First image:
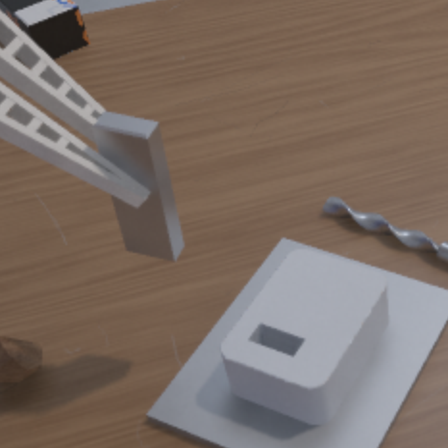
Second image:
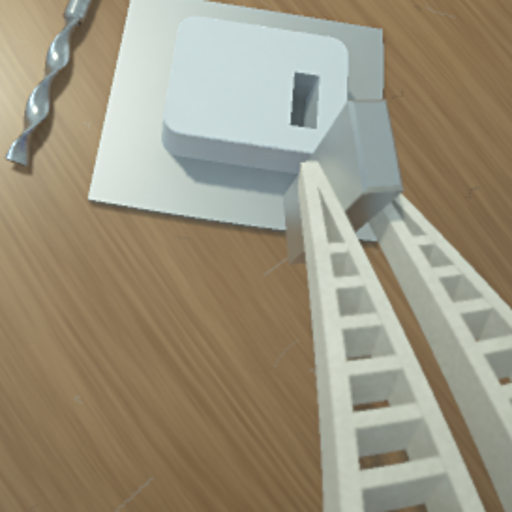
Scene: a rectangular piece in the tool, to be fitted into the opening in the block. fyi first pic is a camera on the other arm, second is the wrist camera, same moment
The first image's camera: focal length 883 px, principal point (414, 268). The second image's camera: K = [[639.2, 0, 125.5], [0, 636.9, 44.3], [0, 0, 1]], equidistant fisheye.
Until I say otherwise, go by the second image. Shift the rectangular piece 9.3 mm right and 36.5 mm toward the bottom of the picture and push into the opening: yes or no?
No. That move goes the wrong way. Tilt the rectangular piece's tail end 5° toward the bottom of the picture, pivoting on its tip. Twist it 11° clockwise, as seen from its tail end. Move the rectangular piece 9.3 mm right and 36.5 mm toward the top of the picture. Then push it straight in.
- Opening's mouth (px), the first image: (276, 339)
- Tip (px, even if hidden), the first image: (155, 249)
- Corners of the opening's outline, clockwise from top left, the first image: (260, 322), (305, 339), (293, 356), (247, 340)
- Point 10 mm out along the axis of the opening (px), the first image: (271, 316)
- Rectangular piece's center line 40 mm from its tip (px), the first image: (128, 139)
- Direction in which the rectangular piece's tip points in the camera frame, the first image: [-0.05, 0.66, 0.75]
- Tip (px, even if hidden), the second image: (300, 230)
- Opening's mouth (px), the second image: (305, 100)
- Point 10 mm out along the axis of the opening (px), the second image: (315, 83)
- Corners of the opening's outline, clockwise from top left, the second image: (294, 71), (319, 75), (316, 129), (290, 125)
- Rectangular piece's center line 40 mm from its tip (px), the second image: (365, 156)
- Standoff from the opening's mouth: 18.4 mm
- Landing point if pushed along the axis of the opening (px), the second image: (281, 245)
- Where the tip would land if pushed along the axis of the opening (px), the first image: (170, 293)
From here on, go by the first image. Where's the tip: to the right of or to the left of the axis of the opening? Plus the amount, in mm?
Left, 25.5 mm
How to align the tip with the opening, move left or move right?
Right
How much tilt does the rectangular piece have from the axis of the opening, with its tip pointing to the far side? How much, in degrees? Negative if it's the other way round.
3
